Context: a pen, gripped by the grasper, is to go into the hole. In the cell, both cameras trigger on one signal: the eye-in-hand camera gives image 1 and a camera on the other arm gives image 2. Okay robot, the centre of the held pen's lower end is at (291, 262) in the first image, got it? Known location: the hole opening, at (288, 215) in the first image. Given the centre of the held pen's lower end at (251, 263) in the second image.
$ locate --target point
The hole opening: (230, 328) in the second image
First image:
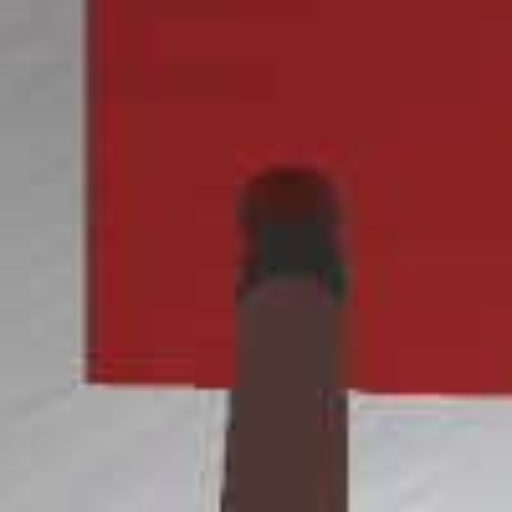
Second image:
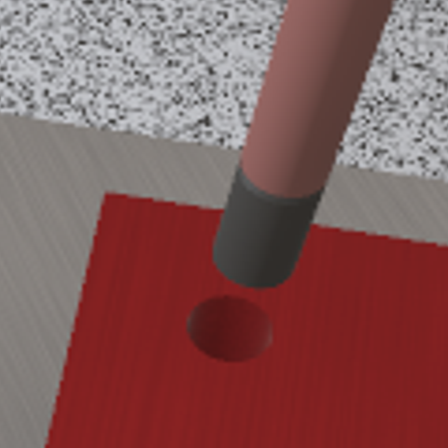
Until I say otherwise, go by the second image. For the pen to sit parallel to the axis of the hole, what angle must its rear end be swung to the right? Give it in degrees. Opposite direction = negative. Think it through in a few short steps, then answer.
Leading end at (251, 263)
20 mm back along its center line: (300, 119)
If it were straight, that would be at (286, 118)
The difference has a component of 13.4 px to the right
At about 10.82 px/mm, that's 13.4 / 10.82 = 1.2 mm
Its rear end leans asin(1.2 / 20) = 3° that way, so its leading end points to the left
Answer: -3

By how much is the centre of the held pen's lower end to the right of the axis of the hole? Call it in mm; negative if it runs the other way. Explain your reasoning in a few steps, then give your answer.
Leading end at (251, 263), hole at (230, 328)
Gap along the axis ≈ 11.1 mm
Pushed straight in, it lands at (235, 331)
Its miss has a component of 5.8 px to the right
Scale that way ≈ 9.17 px/mm
Offset = 5.8 / 9.17 = 0.6 mm
Answer: 0.6
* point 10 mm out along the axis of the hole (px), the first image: (287, 263)
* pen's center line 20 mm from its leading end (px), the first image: (288, 356)
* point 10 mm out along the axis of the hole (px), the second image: (244, 267)
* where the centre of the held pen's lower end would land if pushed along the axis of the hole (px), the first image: (292, 209)
